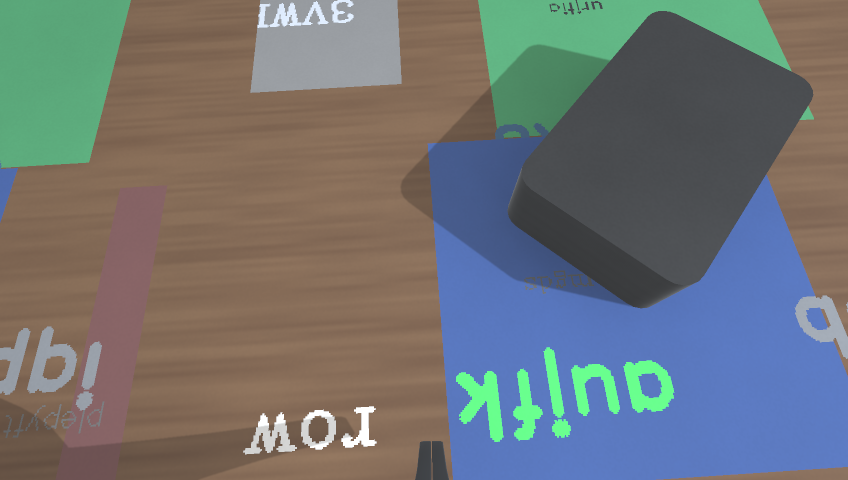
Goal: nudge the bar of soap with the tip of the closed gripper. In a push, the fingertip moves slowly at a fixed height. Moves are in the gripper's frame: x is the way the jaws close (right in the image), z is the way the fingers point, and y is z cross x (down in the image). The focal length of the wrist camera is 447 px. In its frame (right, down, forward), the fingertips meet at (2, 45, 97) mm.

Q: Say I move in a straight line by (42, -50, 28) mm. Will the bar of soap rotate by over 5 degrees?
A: No

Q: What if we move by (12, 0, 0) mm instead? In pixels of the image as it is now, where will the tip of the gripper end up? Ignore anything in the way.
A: (486, 448)

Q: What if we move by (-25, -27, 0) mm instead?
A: (312, 328)
